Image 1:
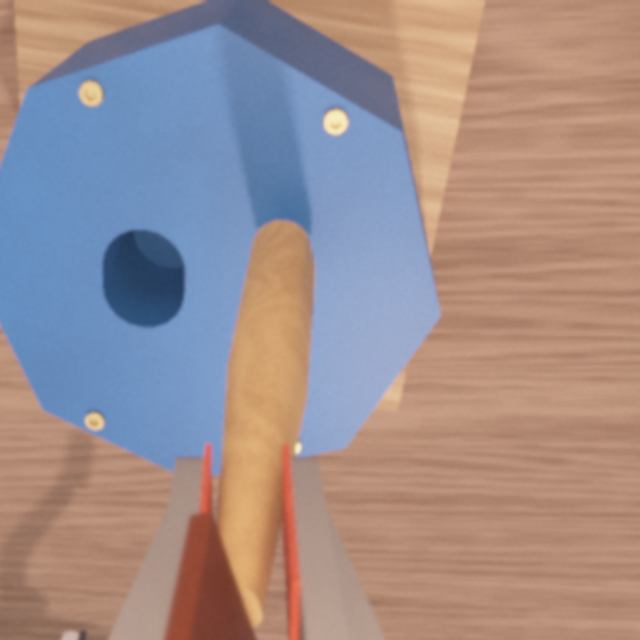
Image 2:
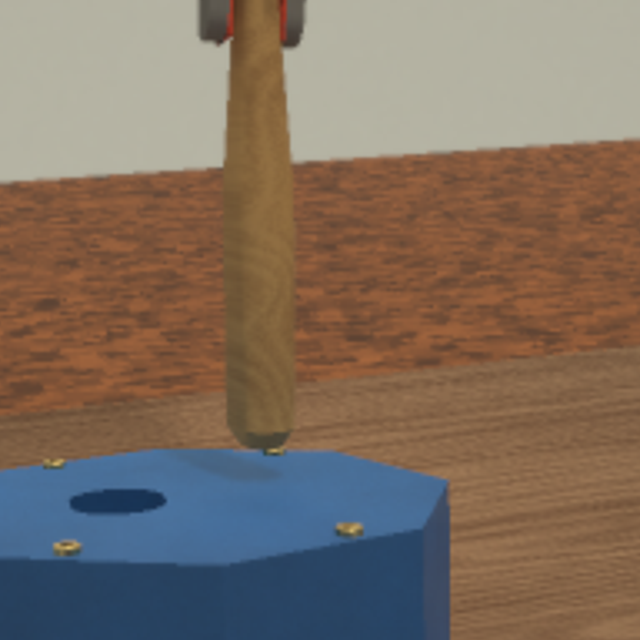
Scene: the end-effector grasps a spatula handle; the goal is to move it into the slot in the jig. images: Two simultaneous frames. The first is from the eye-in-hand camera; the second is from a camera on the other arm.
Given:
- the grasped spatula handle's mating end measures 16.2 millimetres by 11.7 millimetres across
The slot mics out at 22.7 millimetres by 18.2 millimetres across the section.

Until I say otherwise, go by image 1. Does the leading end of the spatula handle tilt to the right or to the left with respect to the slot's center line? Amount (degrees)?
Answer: left, 1°
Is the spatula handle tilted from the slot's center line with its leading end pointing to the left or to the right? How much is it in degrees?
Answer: left, 1°
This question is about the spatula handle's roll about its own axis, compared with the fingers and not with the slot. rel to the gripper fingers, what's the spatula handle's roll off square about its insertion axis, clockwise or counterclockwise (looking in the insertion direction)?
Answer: counterclockwise
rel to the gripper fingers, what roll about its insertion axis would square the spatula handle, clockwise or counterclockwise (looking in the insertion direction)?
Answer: clockwise
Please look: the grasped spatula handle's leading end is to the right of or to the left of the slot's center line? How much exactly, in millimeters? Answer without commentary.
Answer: right, 26.1 mm
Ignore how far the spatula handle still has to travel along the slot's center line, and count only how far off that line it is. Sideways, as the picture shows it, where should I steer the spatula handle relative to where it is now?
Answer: Further left
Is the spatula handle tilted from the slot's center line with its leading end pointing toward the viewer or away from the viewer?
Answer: toward
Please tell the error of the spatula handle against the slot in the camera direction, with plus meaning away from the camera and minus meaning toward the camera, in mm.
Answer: -19.6 mm
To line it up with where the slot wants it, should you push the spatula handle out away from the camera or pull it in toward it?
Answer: Push out
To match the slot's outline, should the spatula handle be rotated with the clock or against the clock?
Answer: with
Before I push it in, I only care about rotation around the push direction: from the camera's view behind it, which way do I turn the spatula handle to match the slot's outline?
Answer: Clockwise
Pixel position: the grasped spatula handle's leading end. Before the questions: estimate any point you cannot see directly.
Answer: [285, 250]
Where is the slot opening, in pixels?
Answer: [143, 280]
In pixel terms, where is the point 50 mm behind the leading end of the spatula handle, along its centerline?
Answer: [267, 379]
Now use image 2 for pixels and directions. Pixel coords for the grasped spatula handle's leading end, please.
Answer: [260, 444]
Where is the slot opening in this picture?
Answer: [117, 501]
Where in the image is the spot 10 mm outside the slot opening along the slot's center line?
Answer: [115, 449]
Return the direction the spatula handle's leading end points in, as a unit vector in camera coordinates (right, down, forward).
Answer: [0.02, 0.98, 0.20]
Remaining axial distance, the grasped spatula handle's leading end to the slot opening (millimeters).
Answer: 6.8 mm
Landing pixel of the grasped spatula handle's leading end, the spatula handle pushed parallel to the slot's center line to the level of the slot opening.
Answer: [261, 478]
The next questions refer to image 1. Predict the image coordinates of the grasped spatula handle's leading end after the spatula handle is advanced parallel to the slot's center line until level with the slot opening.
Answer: [287, 238]
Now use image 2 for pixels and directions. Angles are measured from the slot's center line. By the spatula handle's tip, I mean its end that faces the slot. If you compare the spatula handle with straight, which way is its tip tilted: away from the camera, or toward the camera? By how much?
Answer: Away from the camera, 2 degrees
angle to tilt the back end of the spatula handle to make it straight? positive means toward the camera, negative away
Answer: -2°
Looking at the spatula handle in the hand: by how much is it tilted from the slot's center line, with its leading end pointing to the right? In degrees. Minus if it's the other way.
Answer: -1
